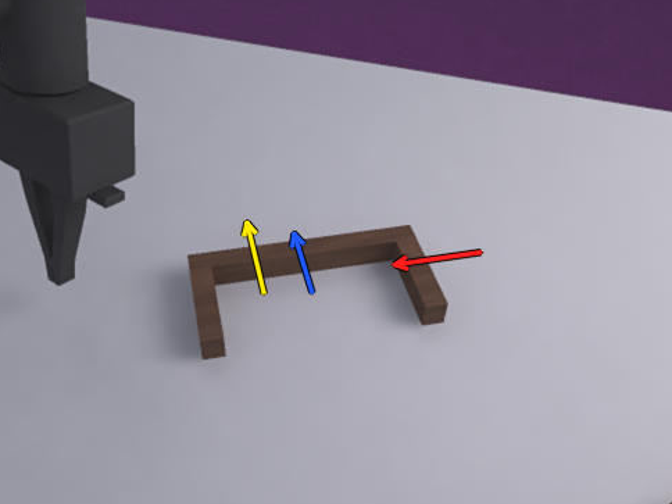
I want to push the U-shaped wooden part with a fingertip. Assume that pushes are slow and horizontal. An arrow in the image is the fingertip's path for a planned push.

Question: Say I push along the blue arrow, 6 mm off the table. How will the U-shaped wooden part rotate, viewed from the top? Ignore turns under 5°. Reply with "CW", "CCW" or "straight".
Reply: straight
